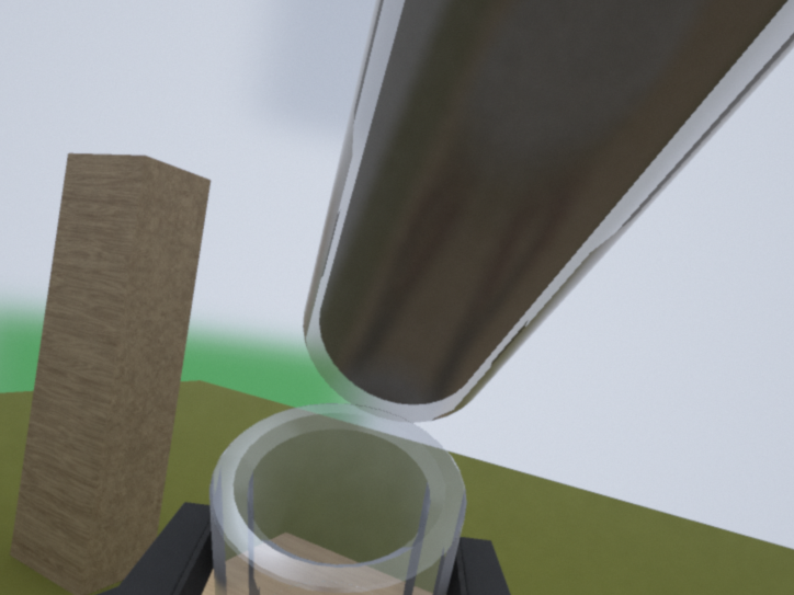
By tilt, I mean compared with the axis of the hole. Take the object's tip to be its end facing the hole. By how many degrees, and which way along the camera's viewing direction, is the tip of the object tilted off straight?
28.4° away from the camera
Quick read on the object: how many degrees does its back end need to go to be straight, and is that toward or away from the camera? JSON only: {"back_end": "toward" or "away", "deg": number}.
{"back_end": "away", "deg": 28.4}
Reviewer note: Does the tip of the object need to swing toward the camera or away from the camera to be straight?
The tip needs to swing 28.4° toward the camera.
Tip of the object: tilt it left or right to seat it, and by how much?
Right by 10.0°
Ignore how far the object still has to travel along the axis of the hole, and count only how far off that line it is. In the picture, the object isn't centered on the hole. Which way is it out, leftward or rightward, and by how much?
Rightward, 5.9 mm
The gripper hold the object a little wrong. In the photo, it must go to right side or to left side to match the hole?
Left side
